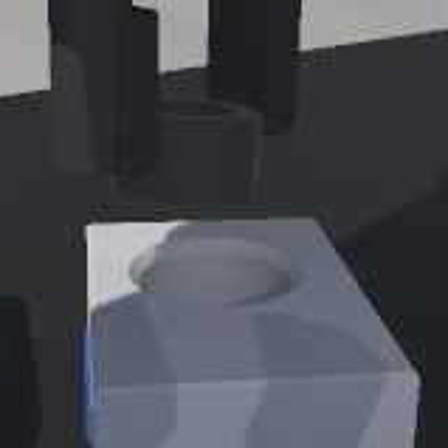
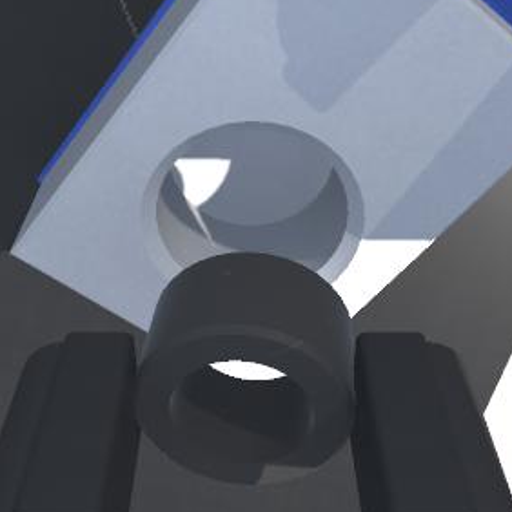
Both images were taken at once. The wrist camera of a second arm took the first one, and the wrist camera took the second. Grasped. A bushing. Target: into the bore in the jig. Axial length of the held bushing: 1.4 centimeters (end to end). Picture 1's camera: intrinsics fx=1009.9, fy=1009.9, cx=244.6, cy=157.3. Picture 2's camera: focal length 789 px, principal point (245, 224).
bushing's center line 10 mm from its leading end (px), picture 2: (244, 389)
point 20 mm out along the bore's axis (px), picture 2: (253, 314)
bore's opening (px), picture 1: (216, 269)
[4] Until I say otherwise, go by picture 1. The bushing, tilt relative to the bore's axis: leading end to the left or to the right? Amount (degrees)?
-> 3 degrees left
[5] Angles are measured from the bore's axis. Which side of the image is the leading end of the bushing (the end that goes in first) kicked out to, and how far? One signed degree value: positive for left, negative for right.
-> 3°
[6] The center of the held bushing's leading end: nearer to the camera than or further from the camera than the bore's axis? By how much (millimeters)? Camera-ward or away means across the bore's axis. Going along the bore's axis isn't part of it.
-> 6 mm further
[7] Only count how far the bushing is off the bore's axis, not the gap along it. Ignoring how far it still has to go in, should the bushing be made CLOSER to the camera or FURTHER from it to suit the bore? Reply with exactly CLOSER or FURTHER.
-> CLOSER
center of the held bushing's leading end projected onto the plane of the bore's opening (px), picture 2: (251, 273)
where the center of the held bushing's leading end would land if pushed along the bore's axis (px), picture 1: (183, 256)
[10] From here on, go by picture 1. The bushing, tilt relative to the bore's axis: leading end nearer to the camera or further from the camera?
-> nearer
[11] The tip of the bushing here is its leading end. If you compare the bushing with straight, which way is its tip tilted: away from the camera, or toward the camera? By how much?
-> Toward the camera, 5 degrees
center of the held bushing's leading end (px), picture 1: (184, 186)
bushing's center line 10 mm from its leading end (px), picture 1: (187, 130)
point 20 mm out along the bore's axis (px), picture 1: (218, 160)
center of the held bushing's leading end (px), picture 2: (252, 333)
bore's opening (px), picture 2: (252, 224)
